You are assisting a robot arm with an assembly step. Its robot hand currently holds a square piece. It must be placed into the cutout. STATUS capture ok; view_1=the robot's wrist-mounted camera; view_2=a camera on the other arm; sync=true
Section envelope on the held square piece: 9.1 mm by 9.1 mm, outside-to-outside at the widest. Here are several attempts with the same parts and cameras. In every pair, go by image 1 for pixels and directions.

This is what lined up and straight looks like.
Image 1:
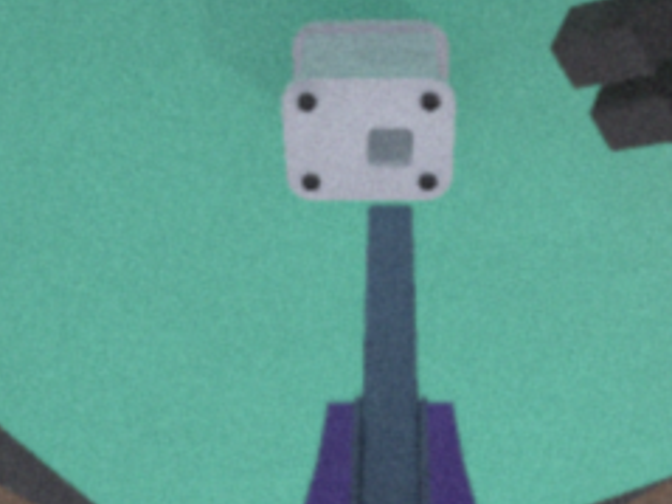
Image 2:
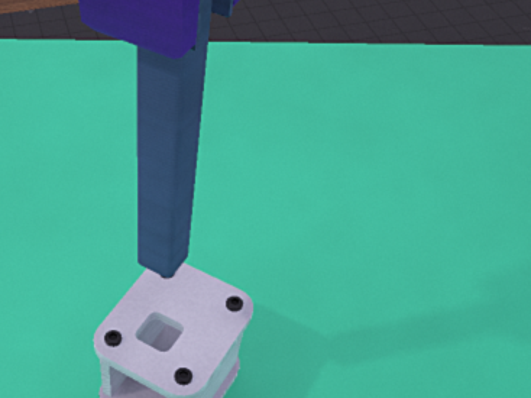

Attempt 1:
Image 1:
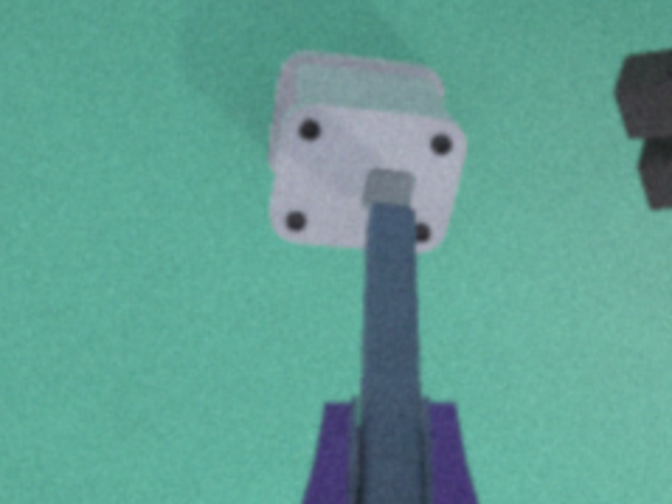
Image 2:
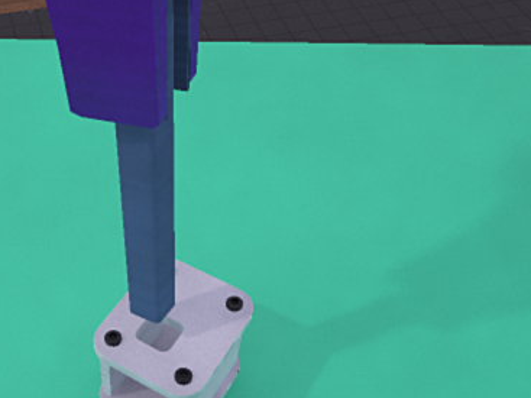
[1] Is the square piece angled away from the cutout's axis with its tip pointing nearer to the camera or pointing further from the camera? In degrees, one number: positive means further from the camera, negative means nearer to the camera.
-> -4
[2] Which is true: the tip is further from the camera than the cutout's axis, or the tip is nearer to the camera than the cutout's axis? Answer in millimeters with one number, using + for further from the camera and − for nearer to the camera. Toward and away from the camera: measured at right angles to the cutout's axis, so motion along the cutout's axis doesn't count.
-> 2
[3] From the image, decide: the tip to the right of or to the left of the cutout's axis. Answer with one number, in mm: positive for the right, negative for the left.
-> -1
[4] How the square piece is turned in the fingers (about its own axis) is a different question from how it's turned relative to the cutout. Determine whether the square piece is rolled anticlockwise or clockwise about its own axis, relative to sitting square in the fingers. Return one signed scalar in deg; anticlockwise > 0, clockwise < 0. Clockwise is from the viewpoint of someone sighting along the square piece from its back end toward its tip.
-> -10
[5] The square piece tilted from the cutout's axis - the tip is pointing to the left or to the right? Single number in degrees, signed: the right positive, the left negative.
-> 8
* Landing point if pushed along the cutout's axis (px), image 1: (385, 201)

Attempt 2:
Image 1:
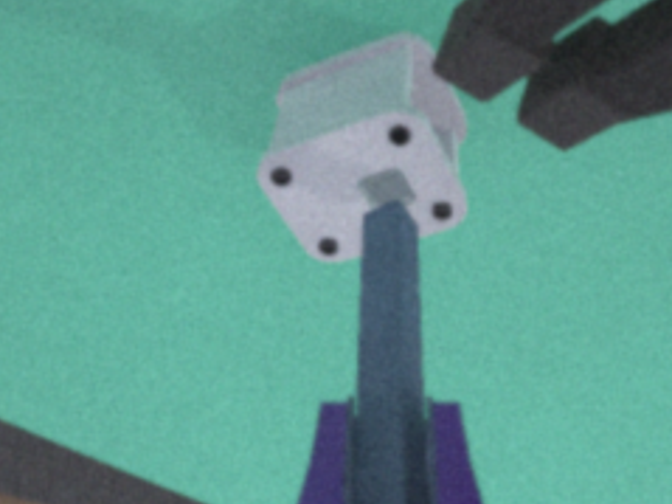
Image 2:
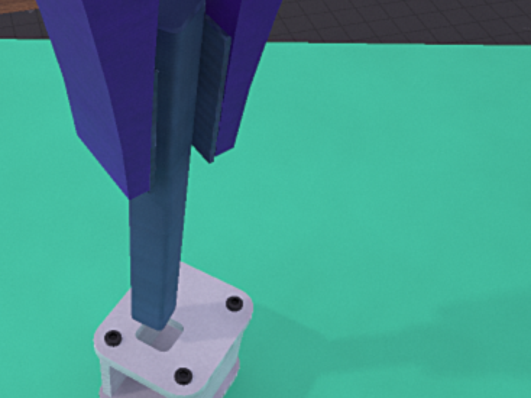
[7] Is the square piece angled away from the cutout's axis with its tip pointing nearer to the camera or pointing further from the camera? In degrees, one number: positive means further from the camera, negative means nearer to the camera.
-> 5
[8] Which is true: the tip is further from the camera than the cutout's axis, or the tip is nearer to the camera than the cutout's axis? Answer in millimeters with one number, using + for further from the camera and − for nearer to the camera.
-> 1
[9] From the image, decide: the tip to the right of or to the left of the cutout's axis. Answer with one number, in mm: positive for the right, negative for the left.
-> 1
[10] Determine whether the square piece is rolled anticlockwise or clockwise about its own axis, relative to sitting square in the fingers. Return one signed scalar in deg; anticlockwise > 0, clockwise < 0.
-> 30
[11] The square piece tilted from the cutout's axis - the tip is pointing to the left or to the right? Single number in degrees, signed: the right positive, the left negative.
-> -3
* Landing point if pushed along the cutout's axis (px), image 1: (392, 195)

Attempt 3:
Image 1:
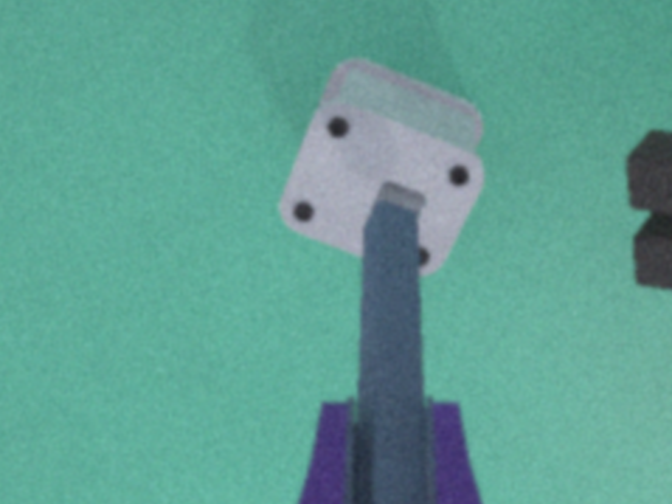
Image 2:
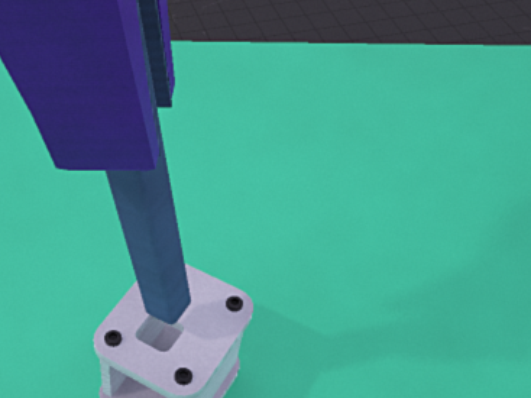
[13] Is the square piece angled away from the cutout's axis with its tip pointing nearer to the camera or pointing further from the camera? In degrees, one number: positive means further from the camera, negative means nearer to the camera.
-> -8
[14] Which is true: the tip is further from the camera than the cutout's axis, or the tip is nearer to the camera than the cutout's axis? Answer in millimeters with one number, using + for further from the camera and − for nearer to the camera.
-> -2
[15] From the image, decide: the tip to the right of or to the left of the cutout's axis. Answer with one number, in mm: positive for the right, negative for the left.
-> -1
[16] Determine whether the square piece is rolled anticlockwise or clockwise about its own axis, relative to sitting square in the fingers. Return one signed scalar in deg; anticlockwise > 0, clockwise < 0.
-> -24
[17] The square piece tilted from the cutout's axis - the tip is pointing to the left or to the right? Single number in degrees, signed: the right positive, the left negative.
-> -5
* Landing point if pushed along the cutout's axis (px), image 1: (394, 199)

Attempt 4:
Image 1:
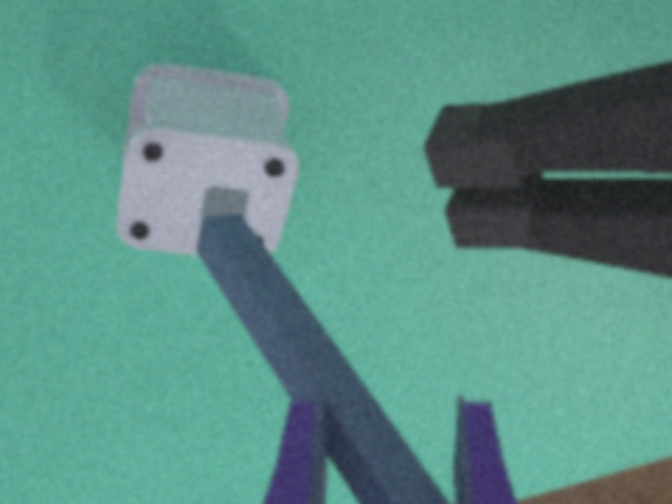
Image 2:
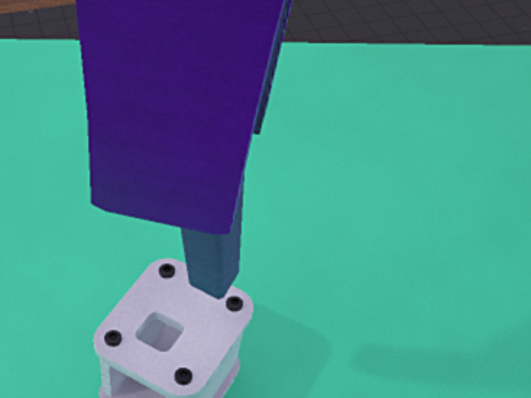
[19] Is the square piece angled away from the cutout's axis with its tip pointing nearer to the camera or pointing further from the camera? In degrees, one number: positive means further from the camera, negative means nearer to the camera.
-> -1
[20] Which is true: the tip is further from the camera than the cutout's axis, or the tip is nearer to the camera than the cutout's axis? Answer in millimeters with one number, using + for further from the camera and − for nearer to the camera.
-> -12
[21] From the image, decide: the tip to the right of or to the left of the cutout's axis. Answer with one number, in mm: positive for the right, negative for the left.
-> -2
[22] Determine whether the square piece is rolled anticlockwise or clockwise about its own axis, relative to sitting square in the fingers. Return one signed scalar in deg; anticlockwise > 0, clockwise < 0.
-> -18
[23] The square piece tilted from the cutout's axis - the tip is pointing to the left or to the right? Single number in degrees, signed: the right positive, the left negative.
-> -20
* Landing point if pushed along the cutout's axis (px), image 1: (216, 163)

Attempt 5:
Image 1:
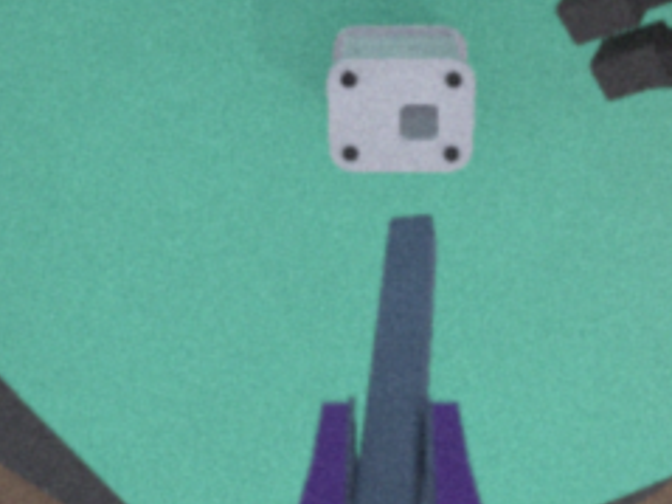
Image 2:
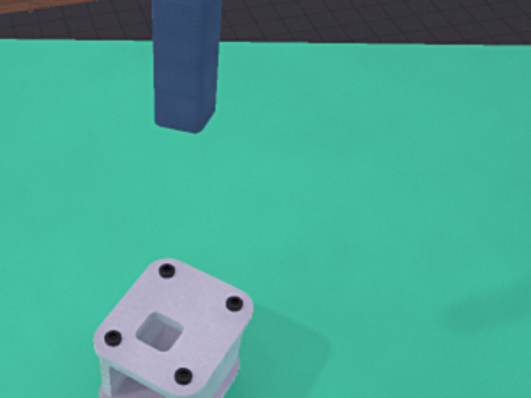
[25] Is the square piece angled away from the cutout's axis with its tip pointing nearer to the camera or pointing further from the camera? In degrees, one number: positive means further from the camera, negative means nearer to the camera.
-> -5
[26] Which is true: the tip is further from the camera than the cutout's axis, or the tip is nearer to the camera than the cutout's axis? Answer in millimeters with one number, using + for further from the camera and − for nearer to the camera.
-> -2
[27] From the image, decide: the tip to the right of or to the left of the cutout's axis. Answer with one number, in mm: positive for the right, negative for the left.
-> -3
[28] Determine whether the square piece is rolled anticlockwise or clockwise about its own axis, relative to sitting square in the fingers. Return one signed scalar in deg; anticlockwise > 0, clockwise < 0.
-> 9
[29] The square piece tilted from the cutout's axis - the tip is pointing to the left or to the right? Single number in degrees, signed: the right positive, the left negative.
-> 4
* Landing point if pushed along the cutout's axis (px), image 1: (408, 116)
